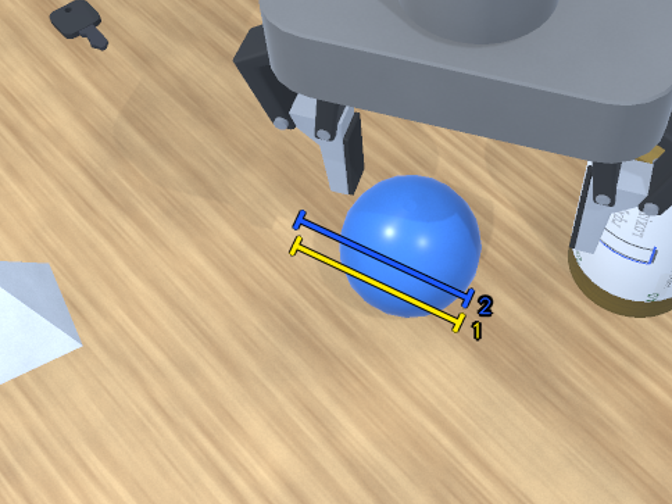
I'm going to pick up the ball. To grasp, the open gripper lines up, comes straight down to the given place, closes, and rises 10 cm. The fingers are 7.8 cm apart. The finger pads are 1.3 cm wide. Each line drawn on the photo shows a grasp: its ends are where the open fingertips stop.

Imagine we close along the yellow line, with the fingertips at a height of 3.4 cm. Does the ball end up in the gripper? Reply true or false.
false
